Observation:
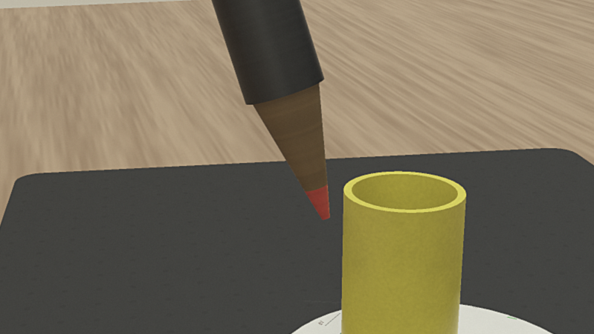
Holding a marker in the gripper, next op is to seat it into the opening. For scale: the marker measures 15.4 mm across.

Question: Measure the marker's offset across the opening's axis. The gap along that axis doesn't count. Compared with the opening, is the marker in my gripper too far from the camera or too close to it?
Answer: It's too close to the camera.

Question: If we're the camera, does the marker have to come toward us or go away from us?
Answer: away from us

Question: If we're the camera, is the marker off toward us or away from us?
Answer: toward us

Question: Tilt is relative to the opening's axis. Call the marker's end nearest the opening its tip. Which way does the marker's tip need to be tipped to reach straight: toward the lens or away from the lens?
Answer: Away from the lens, by 5°.

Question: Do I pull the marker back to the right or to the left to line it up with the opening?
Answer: right

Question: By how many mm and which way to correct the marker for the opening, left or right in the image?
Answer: 16 mm right

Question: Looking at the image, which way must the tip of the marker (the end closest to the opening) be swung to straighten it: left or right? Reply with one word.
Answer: left
